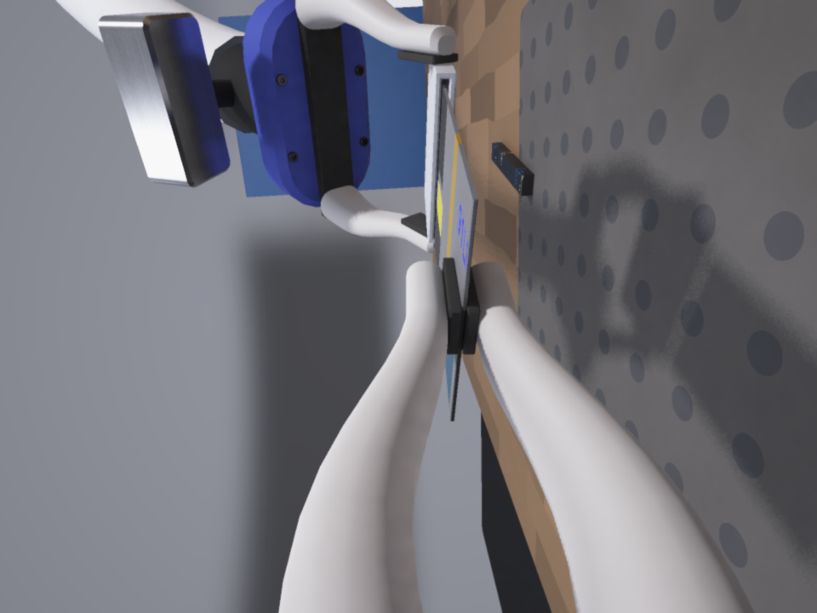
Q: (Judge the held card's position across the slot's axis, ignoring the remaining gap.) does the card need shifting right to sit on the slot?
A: yes

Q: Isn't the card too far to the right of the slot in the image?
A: No
